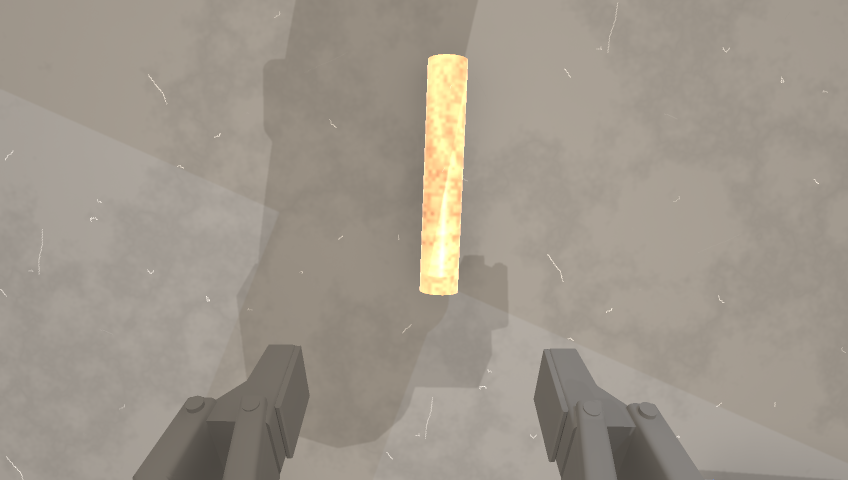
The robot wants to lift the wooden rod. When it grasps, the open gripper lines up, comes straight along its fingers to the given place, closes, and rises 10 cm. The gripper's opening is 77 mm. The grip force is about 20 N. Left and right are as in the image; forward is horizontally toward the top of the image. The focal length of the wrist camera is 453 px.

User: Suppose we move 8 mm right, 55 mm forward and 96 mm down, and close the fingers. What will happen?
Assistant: It's held firmly, and lifts cleanly.

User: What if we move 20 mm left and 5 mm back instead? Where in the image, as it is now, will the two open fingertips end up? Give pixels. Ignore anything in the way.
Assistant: (245, 385) and (476, 388)

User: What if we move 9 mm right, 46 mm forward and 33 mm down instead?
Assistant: (346, 225) and (542, 228)

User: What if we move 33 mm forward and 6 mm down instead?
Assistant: (306, 269) and (535, 272)

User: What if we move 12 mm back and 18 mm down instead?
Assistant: (319, 383) and (525, 386)
